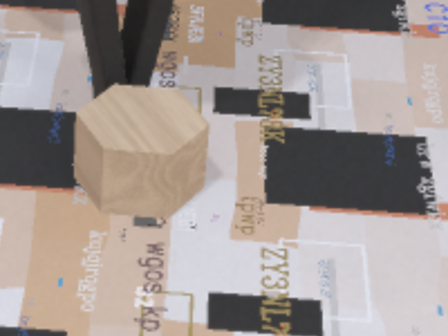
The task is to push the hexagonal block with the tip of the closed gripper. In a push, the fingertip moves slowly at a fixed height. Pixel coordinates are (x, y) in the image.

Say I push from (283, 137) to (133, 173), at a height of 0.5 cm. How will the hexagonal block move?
It slides along with almost no turn.
